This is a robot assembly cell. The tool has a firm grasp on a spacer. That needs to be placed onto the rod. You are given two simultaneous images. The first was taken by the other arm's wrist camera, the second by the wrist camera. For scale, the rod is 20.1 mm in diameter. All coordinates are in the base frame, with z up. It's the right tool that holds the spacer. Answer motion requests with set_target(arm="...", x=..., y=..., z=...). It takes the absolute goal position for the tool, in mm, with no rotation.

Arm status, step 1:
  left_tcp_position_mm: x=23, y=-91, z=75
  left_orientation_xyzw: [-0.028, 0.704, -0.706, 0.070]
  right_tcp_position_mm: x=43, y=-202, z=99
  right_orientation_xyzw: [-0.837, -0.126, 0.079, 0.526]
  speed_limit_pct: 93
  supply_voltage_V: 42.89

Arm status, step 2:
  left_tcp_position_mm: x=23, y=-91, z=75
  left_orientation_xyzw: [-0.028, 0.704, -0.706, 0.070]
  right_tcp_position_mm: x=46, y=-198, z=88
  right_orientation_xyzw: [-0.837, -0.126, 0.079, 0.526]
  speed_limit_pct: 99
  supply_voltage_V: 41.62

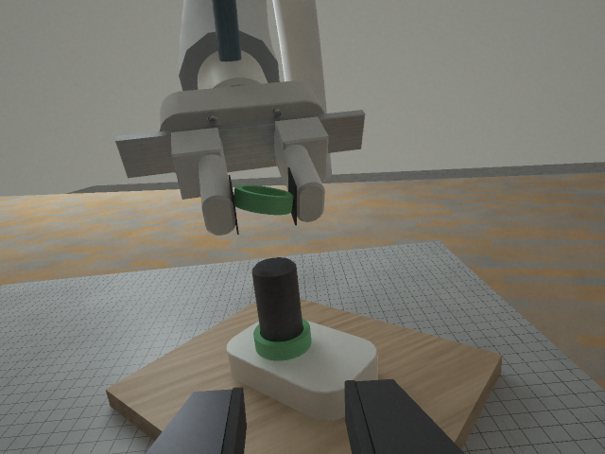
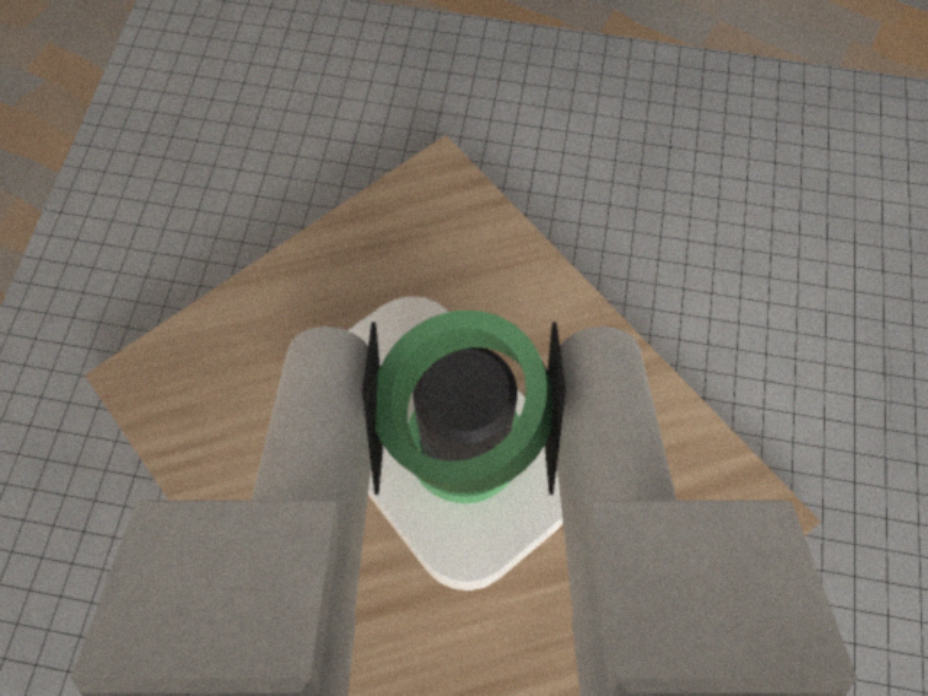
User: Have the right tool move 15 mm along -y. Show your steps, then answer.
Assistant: Now at x=46, y=-198, z=88
Move by x=0, y=-15, z=0
x: 46 + 0 = 46
y: -198 - 15 = -213
z: 88 + 0 = 88
Answer: set_target(arm="right", x=46, y=-213, z=88)
